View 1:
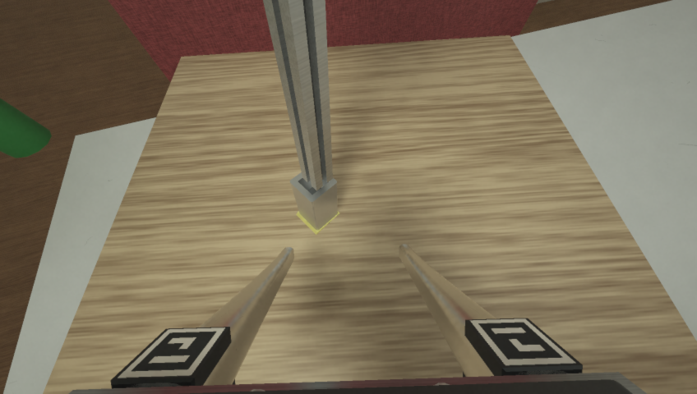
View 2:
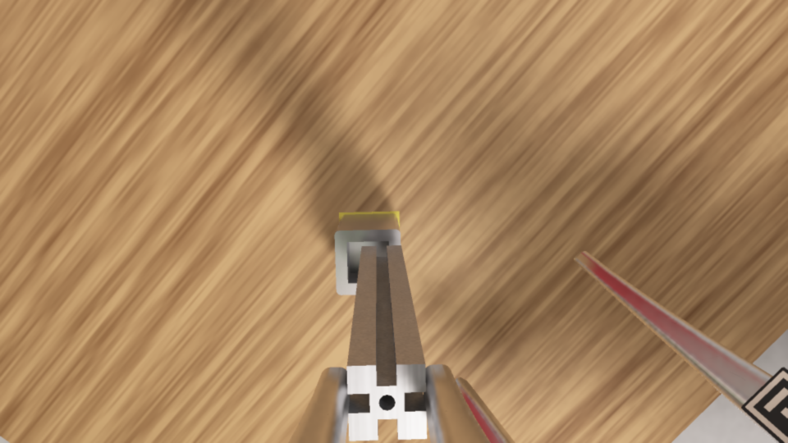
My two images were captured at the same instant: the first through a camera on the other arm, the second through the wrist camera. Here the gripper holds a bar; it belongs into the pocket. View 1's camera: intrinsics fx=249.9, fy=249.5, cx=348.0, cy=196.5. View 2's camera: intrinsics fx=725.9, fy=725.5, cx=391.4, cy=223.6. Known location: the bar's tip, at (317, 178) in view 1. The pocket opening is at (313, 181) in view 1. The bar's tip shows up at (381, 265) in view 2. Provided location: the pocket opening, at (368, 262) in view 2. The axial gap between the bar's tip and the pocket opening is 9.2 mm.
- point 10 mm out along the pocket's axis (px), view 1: (312, 173)
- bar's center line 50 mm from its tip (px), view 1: (310, 123)
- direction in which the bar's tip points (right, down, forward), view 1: [-0.03, 0.51, 0.86]
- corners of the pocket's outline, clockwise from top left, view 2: (346, 242), (388, 241), (389, 282), (347, 283)
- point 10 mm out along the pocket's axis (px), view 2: (367, 267)
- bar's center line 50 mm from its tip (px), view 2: (383, 296)
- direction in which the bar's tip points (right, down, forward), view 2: [-0.02, -0.14, 0.99]
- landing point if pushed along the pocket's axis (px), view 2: (381, 260)
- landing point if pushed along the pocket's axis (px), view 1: (318, 185)

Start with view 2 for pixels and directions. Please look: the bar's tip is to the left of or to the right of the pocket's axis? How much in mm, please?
right, 5.3 mm

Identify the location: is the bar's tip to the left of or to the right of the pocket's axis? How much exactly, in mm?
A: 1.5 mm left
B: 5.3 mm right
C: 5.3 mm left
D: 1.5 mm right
B

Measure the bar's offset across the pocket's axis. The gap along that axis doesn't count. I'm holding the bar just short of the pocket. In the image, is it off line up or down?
up

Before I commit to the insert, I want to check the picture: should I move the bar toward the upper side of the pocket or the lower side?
Move it toward the lower side in the picture.
